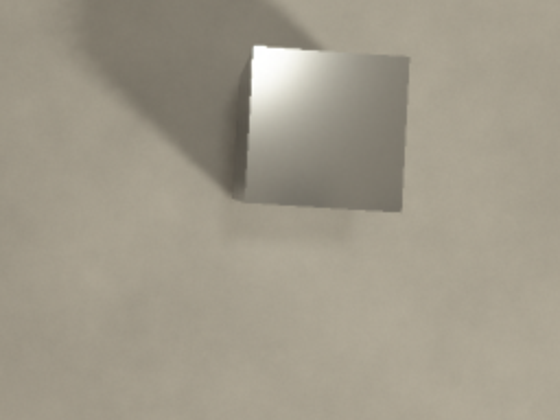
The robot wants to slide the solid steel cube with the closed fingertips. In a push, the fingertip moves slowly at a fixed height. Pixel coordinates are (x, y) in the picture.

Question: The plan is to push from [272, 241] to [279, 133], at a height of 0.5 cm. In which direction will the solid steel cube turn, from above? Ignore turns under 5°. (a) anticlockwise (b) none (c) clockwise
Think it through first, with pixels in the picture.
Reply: In the picture, it goes mostly up.
The center of mass is at [310, 136]. Projected to the push's height, it's at [299, 140].
The push's line passes left of the center of mass.
Pushing up, left of the center of mass, turns it clockwise.
Answer: c
